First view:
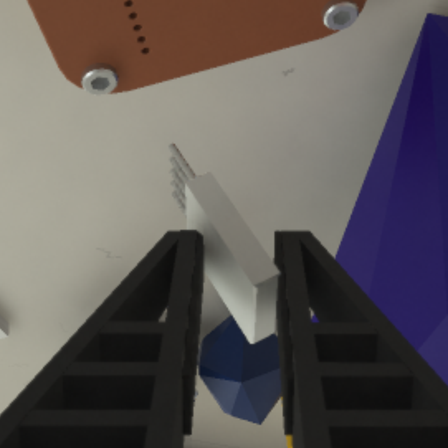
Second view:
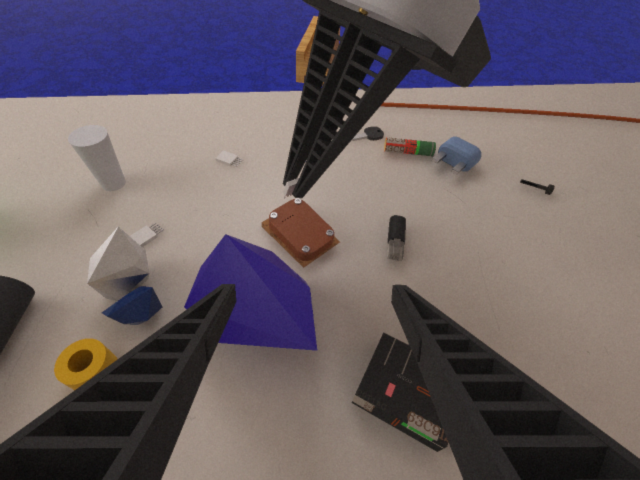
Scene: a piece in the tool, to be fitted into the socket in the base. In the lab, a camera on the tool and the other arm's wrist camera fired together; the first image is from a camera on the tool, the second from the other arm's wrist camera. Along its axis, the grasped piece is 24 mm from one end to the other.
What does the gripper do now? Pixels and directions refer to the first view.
Tilt the piece's rear end 18 degrees left and 3 degrees closer to the camera, pivoting on its tip. Roll it 11 degrees counterclockwise, as seen from its rear end. Shift the piece 1 mm left. Then push it straight in.
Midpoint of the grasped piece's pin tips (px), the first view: [173, 170]
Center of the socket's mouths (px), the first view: [137, 28]
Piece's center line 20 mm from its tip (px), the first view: [248, 284]
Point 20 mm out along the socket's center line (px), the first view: [156, 122]
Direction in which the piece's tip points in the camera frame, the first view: [-0.50, -0.66, 0.56]
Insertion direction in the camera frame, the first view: [-0.21, -0.72, 0.66]
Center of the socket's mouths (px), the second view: [287, 218]
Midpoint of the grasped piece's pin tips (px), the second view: [290, 195]
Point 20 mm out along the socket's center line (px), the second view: [289, 202]
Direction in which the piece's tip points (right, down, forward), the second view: [-0.25, 0.28, 0.93]
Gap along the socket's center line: 29 mm
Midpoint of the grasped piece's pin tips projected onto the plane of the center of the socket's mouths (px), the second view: [288, 219]
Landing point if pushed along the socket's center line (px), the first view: [144, 26]
